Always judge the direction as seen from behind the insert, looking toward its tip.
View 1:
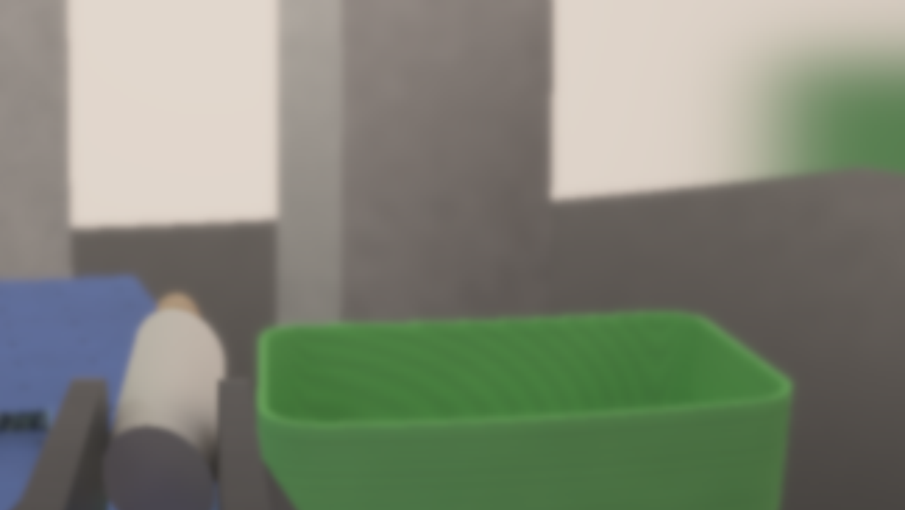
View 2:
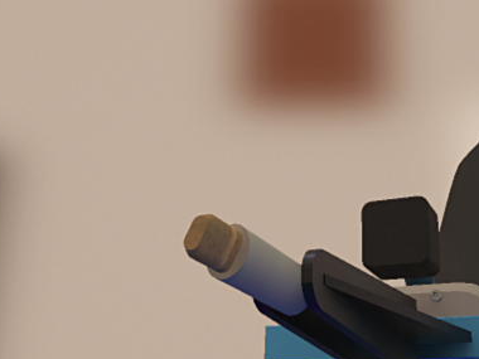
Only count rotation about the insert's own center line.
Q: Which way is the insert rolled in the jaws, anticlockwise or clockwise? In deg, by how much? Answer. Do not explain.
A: anticlockwise, 24 degrees
